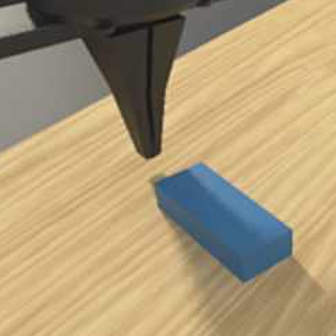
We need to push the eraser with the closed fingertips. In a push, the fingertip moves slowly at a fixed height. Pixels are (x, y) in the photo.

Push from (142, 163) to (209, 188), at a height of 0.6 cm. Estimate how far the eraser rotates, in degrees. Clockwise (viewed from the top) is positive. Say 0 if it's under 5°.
8
